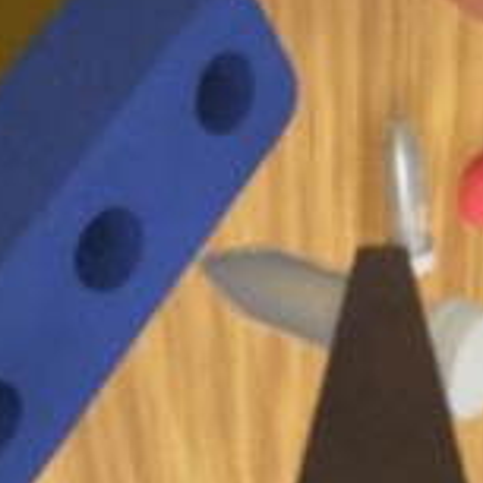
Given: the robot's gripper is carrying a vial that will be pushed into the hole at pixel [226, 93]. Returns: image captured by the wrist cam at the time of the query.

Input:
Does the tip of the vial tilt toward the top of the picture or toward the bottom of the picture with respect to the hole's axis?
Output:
down
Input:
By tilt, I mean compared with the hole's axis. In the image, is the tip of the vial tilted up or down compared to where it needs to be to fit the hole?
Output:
down
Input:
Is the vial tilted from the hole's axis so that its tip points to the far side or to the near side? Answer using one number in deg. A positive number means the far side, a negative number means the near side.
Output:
2
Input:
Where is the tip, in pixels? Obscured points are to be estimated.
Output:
(204, 262)
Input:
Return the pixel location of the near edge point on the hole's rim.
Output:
(199, 80)
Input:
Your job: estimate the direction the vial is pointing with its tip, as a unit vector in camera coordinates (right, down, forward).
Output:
[-0.80, -0.30, 0.51]
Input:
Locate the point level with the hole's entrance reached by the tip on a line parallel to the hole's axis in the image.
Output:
(171, 248)
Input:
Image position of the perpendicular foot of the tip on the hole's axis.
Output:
(260, 105)
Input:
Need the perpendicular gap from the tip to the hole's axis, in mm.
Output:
22 mm
